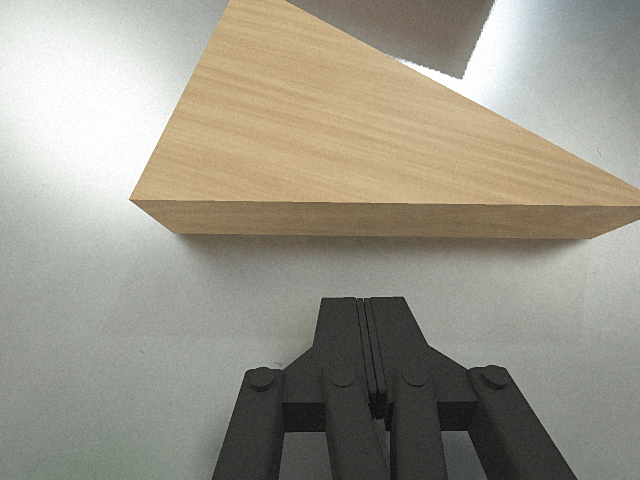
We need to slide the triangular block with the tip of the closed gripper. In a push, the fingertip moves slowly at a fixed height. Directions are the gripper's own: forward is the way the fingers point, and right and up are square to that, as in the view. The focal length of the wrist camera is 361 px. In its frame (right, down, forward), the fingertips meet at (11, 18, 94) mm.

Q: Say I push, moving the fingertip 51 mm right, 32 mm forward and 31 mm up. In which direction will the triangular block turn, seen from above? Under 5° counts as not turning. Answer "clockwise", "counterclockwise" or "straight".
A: counterclockwise
